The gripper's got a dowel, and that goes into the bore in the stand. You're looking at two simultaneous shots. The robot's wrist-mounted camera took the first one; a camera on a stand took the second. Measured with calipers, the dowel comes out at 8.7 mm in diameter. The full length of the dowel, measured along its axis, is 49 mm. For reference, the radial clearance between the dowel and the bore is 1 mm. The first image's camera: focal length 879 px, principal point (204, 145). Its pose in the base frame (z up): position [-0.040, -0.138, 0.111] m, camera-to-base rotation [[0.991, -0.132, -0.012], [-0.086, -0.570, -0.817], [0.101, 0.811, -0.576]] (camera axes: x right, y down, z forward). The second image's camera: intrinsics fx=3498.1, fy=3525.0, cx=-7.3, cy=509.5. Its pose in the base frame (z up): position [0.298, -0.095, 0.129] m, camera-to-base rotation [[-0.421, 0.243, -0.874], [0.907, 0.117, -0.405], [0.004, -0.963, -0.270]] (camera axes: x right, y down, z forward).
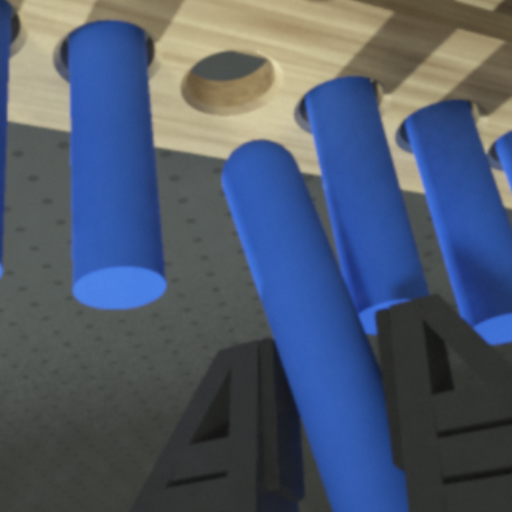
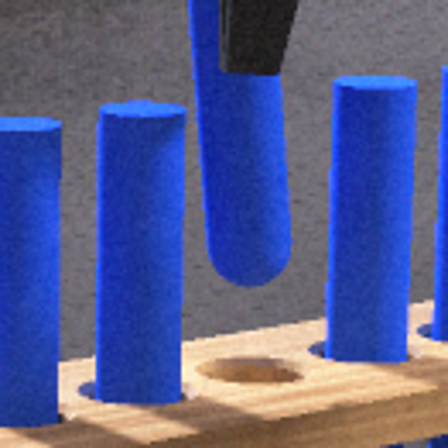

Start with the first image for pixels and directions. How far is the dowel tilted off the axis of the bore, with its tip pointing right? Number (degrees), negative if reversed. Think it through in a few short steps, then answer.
Tip at (249, 147)
30 mm back along its center line: (342, 398)
If it were straight, that would be at (291, 406)
The difference has a component of 52.4 px right
At about 10.58 px/mm, that's 52.4 / 10.58 = 5.0 mm
Its back end leans asin(5.0 / 30) = 10° that way, so its tip points left
=> -10
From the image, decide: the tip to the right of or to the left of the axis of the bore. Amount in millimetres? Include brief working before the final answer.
Tip at (249, 147), bore at (232, 84)
Gap along the axis ≈ 9.3 mm
Pushed straight in, it lands at (239, 84)
Its miss has a component of 7.6 px right
Scale that way ≈ 8.35 px/mm
Offset = 7.6 / 8.35 = 0.9 mm
=> 0.9 mm right
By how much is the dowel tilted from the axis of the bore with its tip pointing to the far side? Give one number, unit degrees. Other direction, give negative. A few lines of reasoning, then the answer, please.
If it were straight, the dowel would be seen about 55° from end-on
It's seen about 58° from end-on
Its back end leans 58 - 55 = 3° to the far side, so its tip points to the near side
=> -3
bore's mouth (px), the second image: (254, 370)
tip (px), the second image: (252, 284)
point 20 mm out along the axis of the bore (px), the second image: (259, 180)
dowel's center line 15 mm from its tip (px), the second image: (242, 145)
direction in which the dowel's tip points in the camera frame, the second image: [0.10, 0.91, 0.40]
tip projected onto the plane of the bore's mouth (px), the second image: (250, 372)
